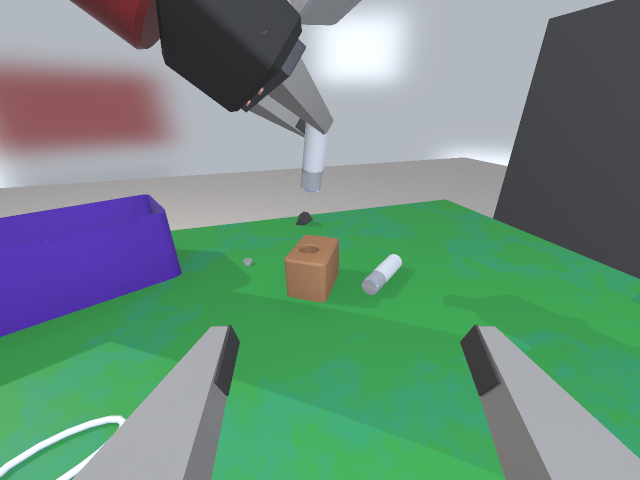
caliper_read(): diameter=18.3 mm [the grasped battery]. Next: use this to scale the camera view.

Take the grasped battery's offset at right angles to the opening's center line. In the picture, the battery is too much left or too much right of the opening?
Too much right

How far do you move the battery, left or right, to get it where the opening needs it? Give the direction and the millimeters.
2.7 mm left

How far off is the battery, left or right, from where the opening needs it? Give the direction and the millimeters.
2.7 mm right

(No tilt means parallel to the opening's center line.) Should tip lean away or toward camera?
toward

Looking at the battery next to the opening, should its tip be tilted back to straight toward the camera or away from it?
Its tip should be tilted back toward the camera.

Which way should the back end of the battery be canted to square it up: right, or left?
It should be canted left.

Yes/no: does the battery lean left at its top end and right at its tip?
no
